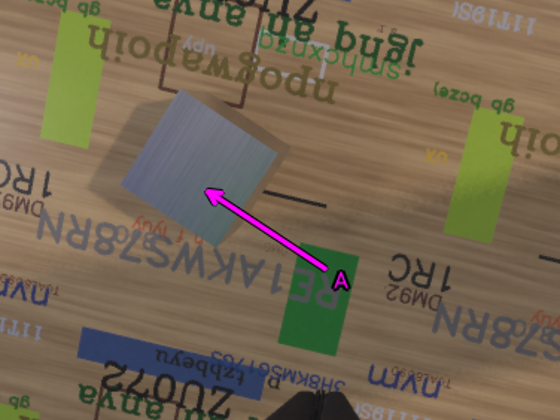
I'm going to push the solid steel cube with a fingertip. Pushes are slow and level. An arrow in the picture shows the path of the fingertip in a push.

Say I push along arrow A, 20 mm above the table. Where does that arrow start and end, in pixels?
From (325, 268) to (208, 191)

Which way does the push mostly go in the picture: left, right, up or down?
left

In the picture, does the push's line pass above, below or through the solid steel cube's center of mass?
Below it

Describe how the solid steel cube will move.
It slides, and turns clockwise by about 30° (seen from above).
